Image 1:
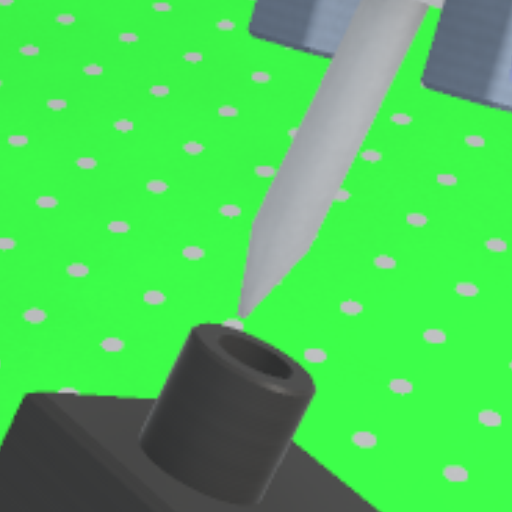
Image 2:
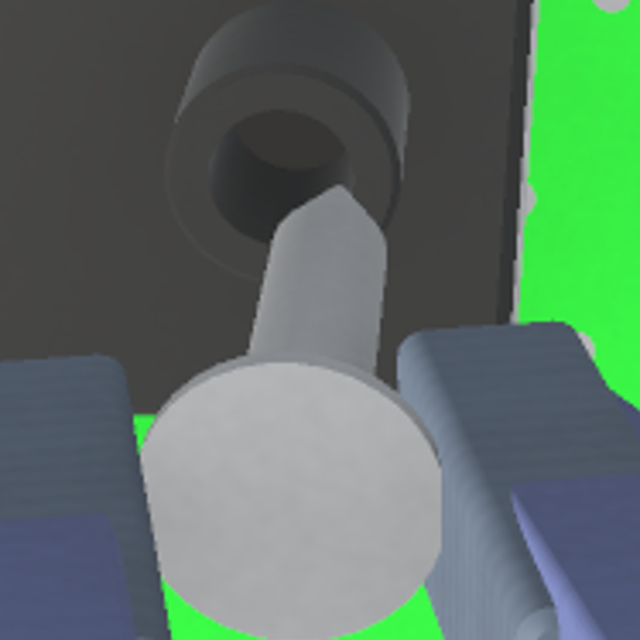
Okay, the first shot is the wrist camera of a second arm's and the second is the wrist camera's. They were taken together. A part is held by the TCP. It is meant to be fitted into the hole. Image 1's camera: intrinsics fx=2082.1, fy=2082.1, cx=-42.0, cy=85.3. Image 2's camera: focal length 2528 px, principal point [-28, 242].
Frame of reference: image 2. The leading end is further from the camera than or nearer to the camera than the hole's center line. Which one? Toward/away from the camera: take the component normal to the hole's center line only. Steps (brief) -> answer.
Image 2: leading end at [338, 193], hole at [280, 178]
Image 1: leading end at [241, 316], hole at [255, 356]
Let g be the gap along the axis, d the offset away from image 2's camera, and s the offset to the right in image 2
s ≈ 2.9 mm
In image 2 it looks 0.1 mm out along the axis: 0.36 g + 0.93 d - 0.03 s = 0.1
In image 1 it looks 2.5 mm out along the axis: 0.96 g + 0.2 d + 0.2 s = 2.5
Solving: g = 2.1 mm, d = -0.6 mm
Final answer: Nearer
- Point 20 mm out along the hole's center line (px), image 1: [358, 148]
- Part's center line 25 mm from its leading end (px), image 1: [369, 55]
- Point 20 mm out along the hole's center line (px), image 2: [243, 343]
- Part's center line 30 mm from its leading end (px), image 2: [292, 475]
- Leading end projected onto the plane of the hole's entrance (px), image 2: [341, 177]
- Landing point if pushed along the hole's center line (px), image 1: [230, 337]

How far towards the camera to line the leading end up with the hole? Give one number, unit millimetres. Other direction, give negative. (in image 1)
+1.6

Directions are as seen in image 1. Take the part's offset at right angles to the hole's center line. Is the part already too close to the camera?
No
